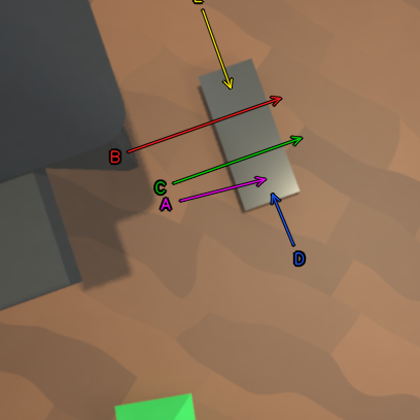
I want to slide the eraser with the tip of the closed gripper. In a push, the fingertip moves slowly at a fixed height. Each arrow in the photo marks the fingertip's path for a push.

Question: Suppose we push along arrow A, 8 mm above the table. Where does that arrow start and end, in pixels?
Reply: From (180, 200) to (264, 179)

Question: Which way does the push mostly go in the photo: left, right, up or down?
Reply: right

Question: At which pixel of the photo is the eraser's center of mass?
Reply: (249, 137)

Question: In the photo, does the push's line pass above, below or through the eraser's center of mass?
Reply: Below it

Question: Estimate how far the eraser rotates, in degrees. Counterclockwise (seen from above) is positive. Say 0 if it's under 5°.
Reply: 23
